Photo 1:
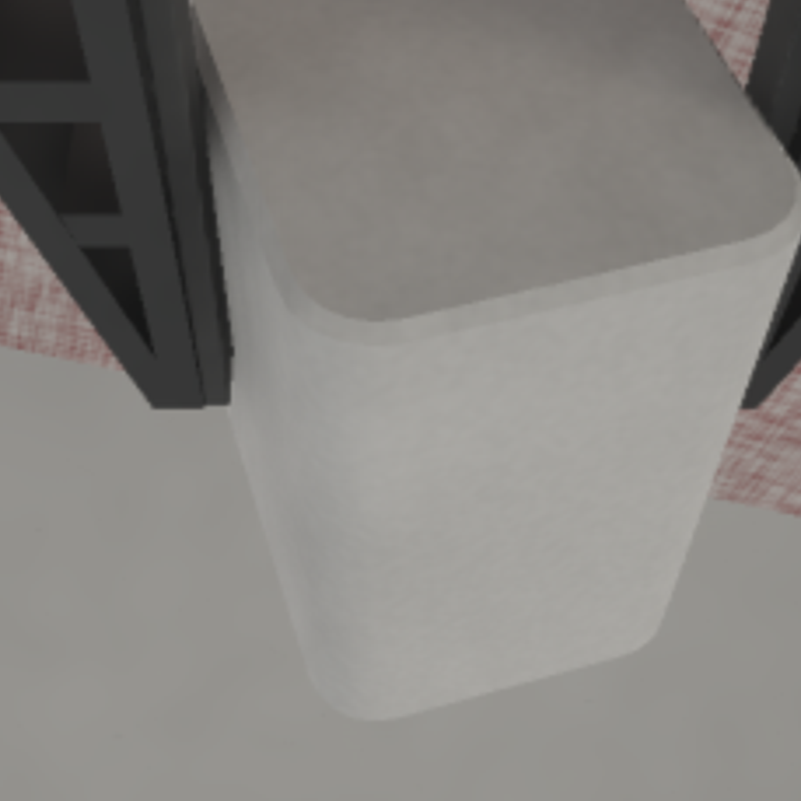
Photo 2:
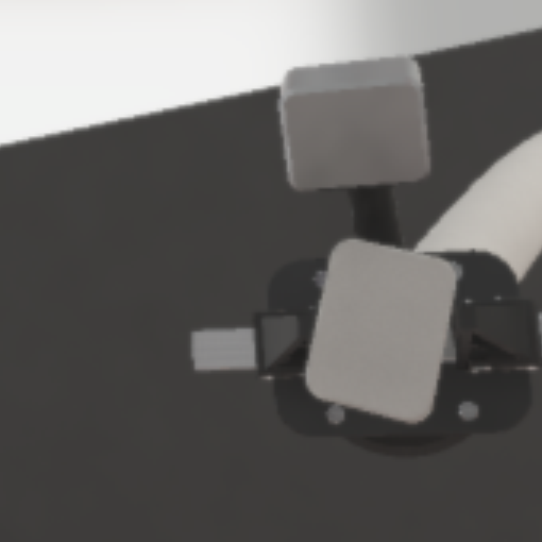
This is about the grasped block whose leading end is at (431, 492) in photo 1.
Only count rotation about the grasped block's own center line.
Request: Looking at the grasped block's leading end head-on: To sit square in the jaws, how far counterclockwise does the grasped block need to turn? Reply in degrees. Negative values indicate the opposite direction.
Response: 16.7
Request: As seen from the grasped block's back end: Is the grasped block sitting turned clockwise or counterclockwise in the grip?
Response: counterclockwise
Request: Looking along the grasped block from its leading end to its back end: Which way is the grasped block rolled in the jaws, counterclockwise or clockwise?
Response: clockwise
